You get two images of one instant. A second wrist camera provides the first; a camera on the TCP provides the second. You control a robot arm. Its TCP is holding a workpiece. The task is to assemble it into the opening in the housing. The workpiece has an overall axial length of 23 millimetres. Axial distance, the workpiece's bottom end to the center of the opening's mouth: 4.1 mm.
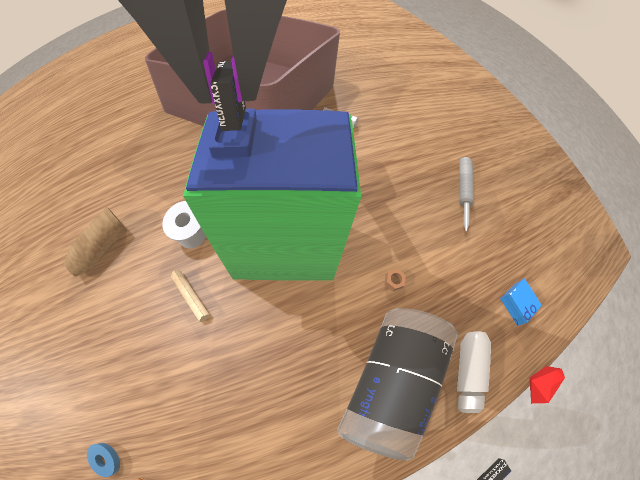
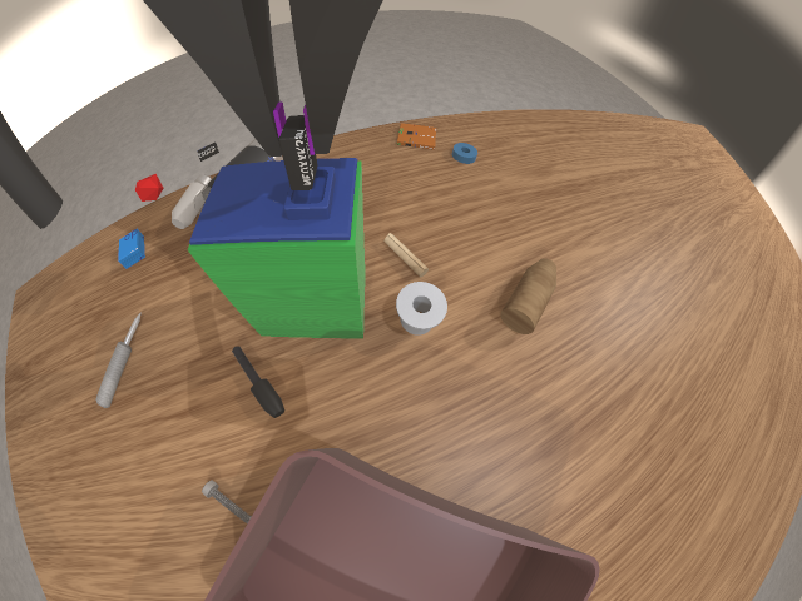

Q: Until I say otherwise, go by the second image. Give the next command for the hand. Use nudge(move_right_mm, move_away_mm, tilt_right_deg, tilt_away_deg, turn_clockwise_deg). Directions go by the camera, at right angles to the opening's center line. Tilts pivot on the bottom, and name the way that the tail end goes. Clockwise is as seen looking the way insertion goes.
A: nudge(1.2, -0.6, 0, 0, 0)
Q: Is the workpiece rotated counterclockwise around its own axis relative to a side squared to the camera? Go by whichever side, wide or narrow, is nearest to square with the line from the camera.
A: No
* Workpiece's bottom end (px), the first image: [234, 119]
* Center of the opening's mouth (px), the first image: [232, 126]
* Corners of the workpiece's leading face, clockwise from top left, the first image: [227, 108], [246, 107], [241, 130], [221, 131]
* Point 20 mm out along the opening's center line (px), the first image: [224, 86]
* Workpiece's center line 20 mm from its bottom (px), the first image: [226, 76]
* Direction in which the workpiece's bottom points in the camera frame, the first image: [-0.07, 0.44, 0.90]
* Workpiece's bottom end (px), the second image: [304, 177]
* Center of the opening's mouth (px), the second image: [309, 185]
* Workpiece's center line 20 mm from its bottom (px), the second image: [296, 132]
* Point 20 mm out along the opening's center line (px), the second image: [301, 142]
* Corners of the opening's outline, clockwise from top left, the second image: [298, 170], [328, 169], [322, 203], [289, 204]
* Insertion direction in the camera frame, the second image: [-0.07, 0.43, 0.90]
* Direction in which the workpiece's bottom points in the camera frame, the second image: [-0.07, 0.44, 0.90]
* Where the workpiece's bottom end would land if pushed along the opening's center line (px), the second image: [306, 185]
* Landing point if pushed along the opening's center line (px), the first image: [235, 126]
